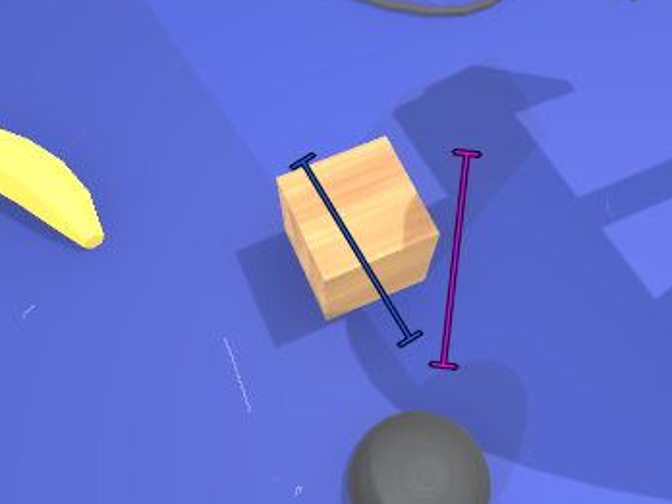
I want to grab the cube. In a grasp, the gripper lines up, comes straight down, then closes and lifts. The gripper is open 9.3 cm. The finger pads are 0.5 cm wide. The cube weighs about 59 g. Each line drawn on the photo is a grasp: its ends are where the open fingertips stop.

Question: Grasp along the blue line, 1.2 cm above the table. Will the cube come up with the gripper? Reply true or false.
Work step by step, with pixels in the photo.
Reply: Open fingertips: [302, 161] and [410, 338]
Way in: clear.
The fingers overlap it by 3.4 cm from their tips.
Width at the pads: 4.5 cm
Once gripped, the pads press on it about 5° from head-on.
Weight: about 59 g
Center of mass: [355, 231], 0.1 cm horizontally from the middle of where it's gripped
The pads can hold that.
Answer: true
